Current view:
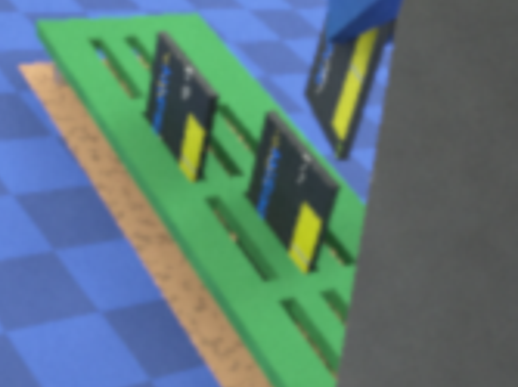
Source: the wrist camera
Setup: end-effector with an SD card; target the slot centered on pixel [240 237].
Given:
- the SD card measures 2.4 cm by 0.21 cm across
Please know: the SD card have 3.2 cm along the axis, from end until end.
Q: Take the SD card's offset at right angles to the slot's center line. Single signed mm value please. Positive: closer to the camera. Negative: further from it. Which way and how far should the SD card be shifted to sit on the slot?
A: 2.3

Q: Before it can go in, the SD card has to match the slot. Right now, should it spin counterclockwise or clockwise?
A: counterclockwise

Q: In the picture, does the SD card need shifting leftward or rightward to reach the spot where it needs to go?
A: It needs shifting leftward.

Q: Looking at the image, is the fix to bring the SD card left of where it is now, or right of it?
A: The fix is to bring it left.

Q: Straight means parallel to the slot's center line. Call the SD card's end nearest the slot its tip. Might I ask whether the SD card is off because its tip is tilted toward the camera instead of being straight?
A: Yes

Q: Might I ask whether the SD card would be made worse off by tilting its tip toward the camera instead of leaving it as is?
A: Yes
